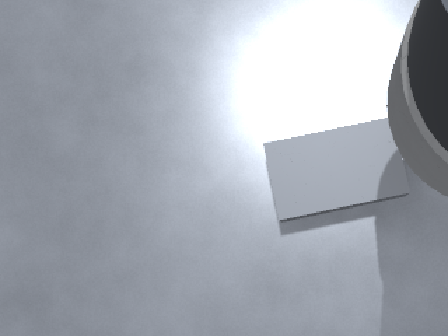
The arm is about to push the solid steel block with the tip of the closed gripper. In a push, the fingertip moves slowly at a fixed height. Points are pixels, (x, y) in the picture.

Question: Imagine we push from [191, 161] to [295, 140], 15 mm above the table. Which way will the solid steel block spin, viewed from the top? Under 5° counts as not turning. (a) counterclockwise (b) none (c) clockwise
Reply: c
